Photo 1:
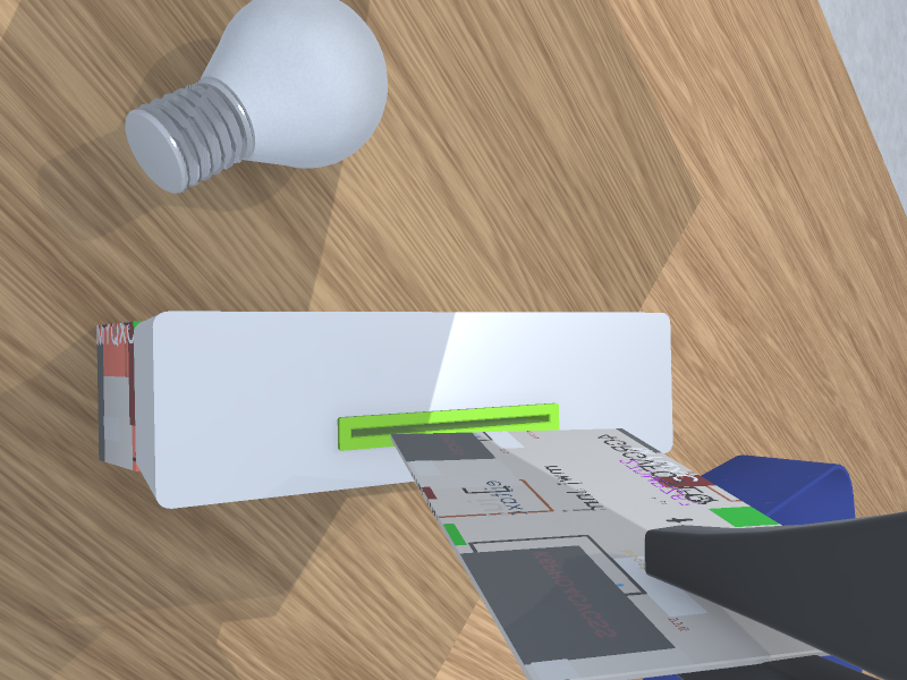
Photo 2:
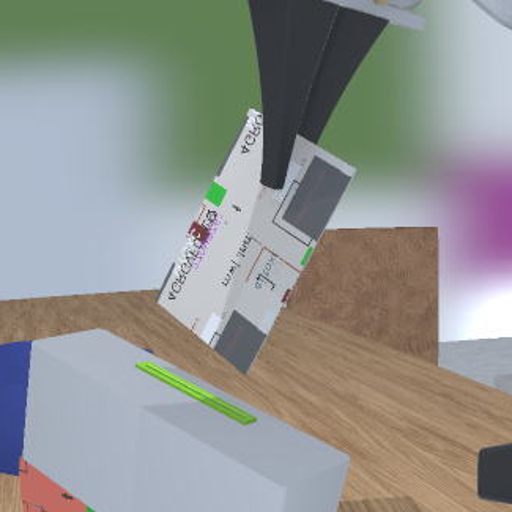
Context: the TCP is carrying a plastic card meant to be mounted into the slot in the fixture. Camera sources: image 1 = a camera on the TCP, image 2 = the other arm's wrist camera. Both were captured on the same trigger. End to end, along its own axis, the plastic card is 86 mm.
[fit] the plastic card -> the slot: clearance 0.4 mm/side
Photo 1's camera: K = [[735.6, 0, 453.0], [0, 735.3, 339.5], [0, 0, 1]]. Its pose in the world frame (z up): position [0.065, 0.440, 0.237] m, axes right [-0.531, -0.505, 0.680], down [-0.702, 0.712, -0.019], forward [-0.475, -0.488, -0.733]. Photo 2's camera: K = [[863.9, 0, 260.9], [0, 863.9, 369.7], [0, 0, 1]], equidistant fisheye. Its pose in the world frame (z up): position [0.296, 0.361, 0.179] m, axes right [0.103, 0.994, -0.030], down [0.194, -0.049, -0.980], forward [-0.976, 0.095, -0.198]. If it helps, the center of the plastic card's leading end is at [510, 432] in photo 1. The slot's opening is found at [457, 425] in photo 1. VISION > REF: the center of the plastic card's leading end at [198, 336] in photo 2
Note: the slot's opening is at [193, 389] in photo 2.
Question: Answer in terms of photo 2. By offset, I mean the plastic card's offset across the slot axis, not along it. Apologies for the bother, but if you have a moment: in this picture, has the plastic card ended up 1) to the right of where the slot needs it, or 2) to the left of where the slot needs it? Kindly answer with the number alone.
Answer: 2

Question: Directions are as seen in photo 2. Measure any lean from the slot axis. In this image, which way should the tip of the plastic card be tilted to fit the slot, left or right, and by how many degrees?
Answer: Right, 16 degrees

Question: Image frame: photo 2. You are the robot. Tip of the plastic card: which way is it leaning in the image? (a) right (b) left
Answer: b

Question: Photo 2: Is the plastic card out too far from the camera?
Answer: Yes

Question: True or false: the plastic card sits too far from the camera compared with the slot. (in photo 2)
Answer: True

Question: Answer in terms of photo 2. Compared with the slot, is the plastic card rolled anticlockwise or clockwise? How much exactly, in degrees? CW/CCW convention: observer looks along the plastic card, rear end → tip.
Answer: 0°
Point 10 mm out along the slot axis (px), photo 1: [477, 429]
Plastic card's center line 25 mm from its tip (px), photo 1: [554, 471]
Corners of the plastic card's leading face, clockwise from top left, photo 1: [396, 433], [616, 428], [616, 432], [396, 437]
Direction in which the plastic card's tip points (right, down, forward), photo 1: [-0.25, -0.17, 0.95]
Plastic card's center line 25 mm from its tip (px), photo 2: [227, 280]
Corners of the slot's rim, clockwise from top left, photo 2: [145, 365], [148, 364], [246, 416], [242, 417]
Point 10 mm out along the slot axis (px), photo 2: [197, 366]
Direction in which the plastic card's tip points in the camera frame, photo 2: [-0.45, 0.83, 0.32]
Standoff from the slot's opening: 21.8 mm
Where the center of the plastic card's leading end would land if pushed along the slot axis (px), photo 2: [189, 388]
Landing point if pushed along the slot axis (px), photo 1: [464, 424]
